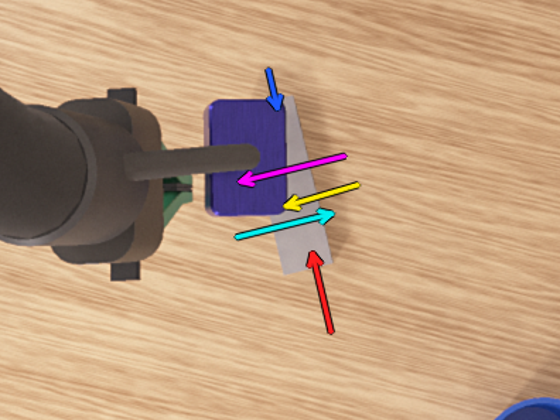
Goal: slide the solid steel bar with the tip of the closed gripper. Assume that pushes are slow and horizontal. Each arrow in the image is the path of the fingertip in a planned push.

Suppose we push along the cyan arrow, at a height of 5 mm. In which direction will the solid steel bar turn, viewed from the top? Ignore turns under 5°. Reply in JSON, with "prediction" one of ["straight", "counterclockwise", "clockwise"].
{"prediction": "counterclockwise"}
